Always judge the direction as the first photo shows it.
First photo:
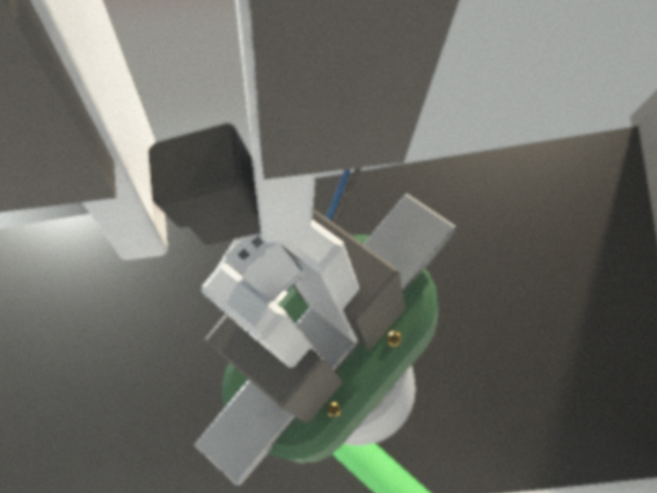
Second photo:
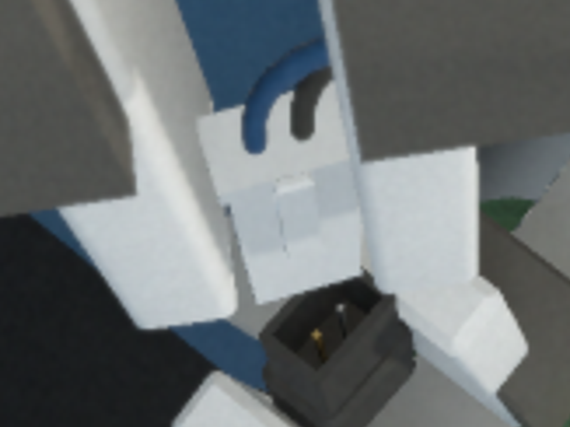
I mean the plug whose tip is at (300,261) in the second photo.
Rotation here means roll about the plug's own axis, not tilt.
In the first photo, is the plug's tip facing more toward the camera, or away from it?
toward
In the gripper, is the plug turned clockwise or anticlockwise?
clockwise
